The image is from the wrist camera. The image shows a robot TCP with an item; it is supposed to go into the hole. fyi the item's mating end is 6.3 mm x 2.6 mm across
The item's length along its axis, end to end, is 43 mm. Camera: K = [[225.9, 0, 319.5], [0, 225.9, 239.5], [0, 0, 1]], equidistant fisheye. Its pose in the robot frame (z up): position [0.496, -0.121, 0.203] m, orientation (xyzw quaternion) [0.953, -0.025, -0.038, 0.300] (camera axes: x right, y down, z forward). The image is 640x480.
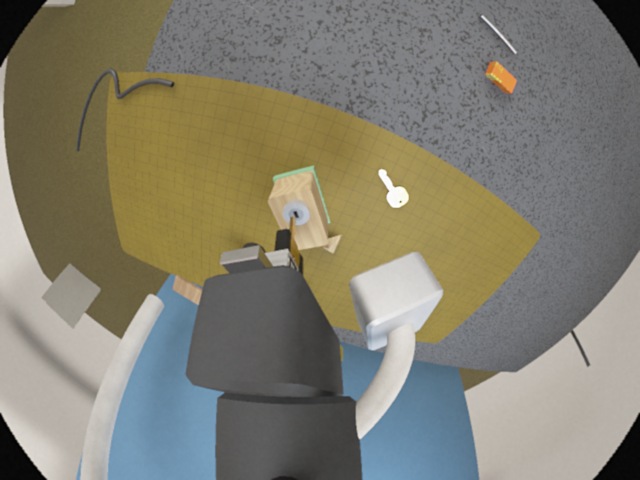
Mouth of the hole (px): [296, 214]
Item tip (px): [293, 217]
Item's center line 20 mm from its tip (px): [292, 236]
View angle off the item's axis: 42.5°
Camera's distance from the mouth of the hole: 18.3 cm
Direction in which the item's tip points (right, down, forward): [-0.04, -0.75, 0.67]
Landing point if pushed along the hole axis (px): [294, 210]
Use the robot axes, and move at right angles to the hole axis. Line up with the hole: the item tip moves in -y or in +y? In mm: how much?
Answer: 4.3 mm -y
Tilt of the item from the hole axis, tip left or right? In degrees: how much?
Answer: 5.1° left
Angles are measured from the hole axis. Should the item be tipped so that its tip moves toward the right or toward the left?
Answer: Its tip should move toward the right.
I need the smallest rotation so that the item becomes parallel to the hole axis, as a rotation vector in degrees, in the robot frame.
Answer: [-6, -3, 0]
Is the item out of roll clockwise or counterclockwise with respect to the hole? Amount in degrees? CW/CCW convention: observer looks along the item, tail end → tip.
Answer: Can't tell exactly from this view: probably between 17.0° clockwise and 20.0° counterclockwise. I'd look again from closer, or from another side.
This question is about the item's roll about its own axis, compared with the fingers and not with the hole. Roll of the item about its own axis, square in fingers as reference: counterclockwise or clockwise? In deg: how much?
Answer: Hard to tell from this view: somewhere between 11.0° clockwise and 27.0° counterclockwise. I'd look again from closer, or from another side.
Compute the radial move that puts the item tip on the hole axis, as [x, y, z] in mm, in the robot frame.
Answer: [0.6, -4.3, -0.5]
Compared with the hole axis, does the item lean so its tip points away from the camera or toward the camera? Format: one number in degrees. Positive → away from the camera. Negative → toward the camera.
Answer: -5.2
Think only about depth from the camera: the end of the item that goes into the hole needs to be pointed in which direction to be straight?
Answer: Away from the camera
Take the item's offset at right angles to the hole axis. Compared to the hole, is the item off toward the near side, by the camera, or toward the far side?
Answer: Toward the near side, 3.9 mm.
